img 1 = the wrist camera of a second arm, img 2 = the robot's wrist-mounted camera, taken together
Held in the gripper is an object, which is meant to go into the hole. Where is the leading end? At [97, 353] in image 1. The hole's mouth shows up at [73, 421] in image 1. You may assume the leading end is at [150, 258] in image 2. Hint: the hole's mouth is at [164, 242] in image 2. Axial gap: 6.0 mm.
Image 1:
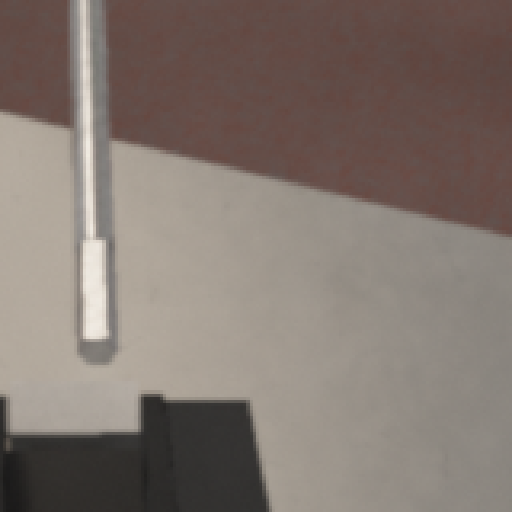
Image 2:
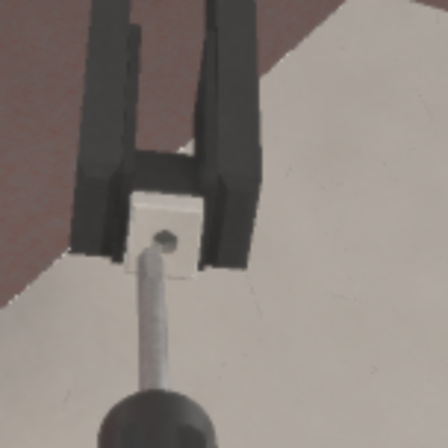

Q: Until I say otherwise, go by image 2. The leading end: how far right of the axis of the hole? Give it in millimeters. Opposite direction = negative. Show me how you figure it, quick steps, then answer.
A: Leading end at [150, 258], hole at [164, 242]
Gap along the axis ≈ 6.0 mm
Pushed straight in, it lands at [149, 241]
Its miss has a component of 14.8 px left
Scale that way ≈ 8.15 px/mm
Offset = 14.8 / 8.15 = 1.8 mm
=> -1.8

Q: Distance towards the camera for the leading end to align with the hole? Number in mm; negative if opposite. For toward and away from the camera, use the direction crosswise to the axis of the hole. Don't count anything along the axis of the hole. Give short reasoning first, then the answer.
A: Image 2: leading end at [150, 258], hole at [164, 242]
Image 1: leading end at [97, 353], hole at [73, 421]
Let g be the gap along the axis, d the offset away from image 2's camera, and s the offset to the right in image 2
s ≈ -1.8 mm
In image 2 it looks 1.8 mm out along the axis: 0.35 g + 0.94 d + 0.01 s = 1.8
In image 1 it looks 4.7 mm out along the axis: 0.77 g - 0.63 d + 0.09 s = 4.7
Solving: g = 6.1 mm, d = -0.3 mm
=> -0.3
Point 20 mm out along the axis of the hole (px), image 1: [70, 216]
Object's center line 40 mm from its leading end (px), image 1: [87, 8]
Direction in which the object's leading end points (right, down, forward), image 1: [-0.01, 0.54, -0.84]
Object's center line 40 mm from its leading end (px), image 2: [155, 404]
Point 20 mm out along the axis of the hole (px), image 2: [168, 305]
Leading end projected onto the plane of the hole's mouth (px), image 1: [99, 420]
